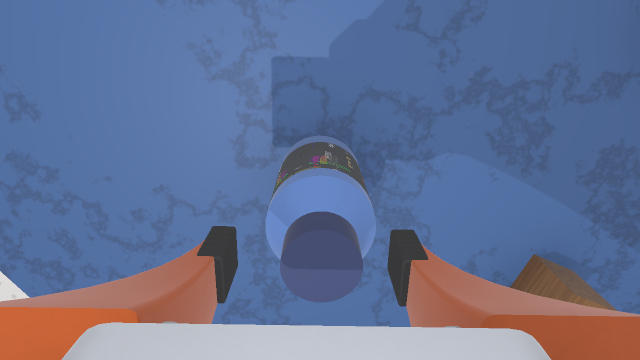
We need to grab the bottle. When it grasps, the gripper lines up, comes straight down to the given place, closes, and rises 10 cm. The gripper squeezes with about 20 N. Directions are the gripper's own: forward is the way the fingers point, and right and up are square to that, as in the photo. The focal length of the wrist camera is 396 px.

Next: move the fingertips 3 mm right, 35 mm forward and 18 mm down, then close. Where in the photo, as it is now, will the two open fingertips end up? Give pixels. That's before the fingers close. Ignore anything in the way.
(264, 243) and (376, 245)

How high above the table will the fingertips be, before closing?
83 mm

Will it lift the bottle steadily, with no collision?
Yes.
